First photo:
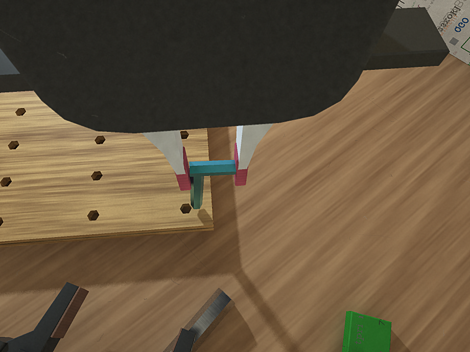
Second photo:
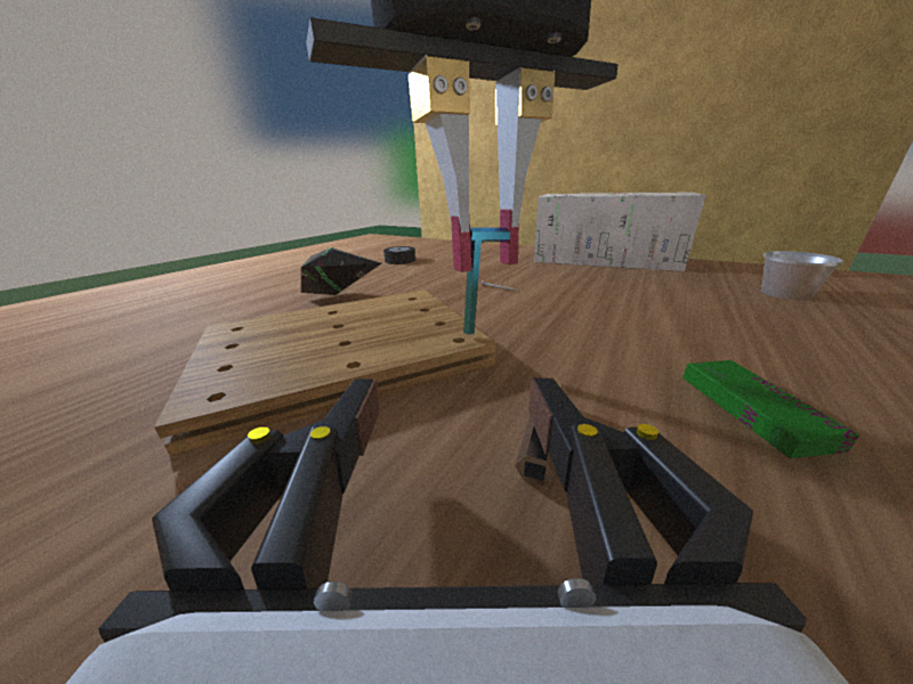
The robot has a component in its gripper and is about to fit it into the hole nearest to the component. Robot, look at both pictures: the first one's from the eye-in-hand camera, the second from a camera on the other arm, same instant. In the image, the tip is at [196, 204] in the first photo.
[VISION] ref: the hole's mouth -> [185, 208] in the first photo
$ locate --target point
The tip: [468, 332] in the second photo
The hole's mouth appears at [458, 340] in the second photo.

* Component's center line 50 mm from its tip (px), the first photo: [197, 169]
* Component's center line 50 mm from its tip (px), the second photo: [475, 235]
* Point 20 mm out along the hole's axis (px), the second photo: [457, 304]
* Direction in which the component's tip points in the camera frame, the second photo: [-0.05, 0.91, 0.40]
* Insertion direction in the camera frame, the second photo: [0.03, 0.90, 0.44]
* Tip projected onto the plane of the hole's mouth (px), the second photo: [469, 337]
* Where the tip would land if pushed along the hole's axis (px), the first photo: [196, 205]
